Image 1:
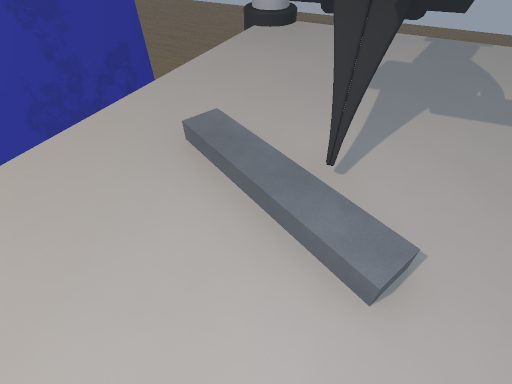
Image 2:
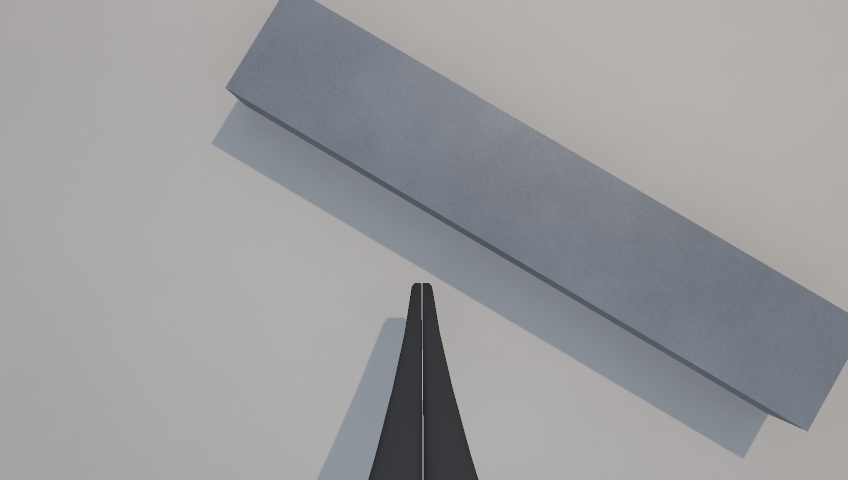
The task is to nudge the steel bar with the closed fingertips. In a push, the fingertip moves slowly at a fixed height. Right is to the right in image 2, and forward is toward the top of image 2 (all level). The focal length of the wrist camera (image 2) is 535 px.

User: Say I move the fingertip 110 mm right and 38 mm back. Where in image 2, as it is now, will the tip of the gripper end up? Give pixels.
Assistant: [835, 436]

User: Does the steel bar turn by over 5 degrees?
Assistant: No
